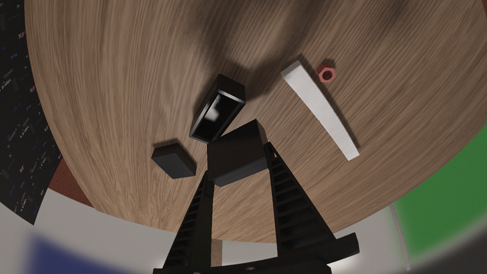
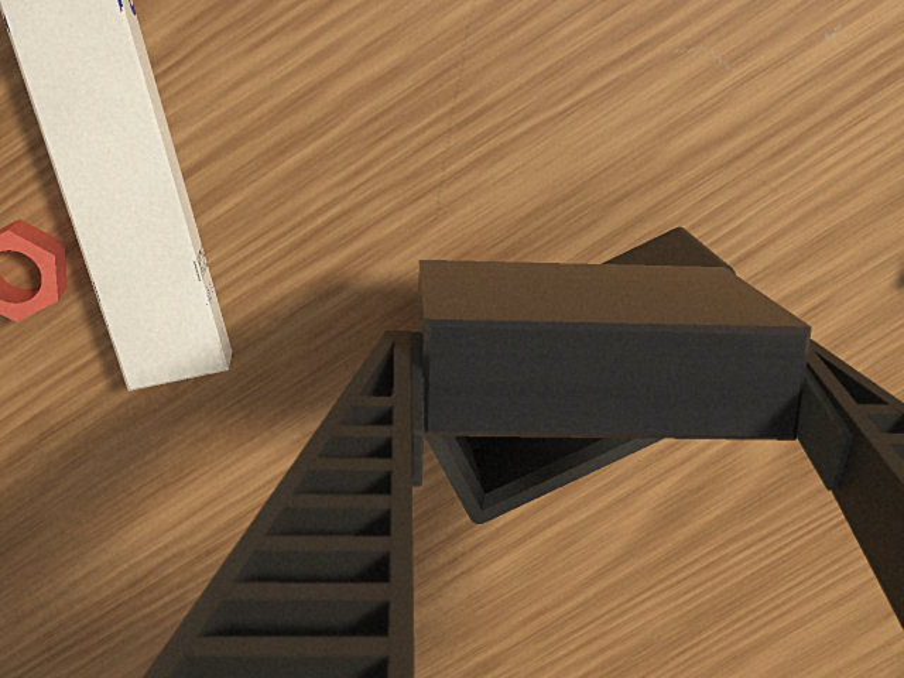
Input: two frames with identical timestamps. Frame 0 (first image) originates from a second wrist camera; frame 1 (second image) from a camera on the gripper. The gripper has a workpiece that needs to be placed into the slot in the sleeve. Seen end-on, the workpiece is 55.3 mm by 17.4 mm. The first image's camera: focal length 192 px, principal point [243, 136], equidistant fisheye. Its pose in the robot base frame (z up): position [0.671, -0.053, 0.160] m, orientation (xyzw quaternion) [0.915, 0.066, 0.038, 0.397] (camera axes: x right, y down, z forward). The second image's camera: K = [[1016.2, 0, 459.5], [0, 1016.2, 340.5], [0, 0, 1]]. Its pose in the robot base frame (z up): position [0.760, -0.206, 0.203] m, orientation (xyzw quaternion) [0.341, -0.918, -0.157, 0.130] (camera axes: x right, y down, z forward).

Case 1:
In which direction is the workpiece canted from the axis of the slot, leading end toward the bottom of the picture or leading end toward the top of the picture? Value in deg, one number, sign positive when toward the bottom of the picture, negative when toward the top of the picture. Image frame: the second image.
6.1
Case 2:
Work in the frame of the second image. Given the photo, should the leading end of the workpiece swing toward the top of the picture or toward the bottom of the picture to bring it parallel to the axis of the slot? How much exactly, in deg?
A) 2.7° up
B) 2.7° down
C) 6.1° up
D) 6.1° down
C
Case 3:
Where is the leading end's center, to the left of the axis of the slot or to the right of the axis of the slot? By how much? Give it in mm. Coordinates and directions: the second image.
left, 8.3 mm
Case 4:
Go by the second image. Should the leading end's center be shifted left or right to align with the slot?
right
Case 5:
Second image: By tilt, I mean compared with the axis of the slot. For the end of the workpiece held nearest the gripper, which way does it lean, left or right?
left
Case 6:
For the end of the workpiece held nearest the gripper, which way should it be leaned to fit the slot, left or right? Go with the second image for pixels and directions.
right
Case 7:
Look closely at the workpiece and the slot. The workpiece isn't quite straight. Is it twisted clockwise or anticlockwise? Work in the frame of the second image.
clockwise
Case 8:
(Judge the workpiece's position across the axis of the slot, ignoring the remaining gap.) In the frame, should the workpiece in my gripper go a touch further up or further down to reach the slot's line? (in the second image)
down
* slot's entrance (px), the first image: [214, 121]
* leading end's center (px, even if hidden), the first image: [234, 135]
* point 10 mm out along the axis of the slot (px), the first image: [213, 128]
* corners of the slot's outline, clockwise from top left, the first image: [218, 94], [239, 104], [211, 142], [193, 135]
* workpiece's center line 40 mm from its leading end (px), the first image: [240, 171]
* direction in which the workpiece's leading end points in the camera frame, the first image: [-0.14, -0.76, 0.64]
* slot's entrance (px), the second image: [598, 399]
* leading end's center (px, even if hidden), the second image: [569, 309]
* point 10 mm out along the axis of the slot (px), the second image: [611, 422]
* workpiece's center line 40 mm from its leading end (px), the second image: [613, 378]
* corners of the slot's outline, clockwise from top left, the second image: [445, 422], [715, 294], [746, 376], [486, 499]
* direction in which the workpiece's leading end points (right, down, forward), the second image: [-0.06, -0.28, 0.96]
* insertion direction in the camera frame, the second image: [-0.13, -0.38, 0.92]
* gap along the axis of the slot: 6.5 mm
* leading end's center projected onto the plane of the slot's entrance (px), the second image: [561, 297]
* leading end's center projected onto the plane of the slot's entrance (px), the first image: [235, 131]
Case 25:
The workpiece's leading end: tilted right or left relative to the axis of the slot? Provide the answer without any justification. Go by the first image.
left
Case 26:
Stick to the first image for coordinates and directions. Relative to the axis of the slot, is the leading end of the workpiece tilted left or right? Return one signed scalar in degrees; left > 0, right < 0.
7.2
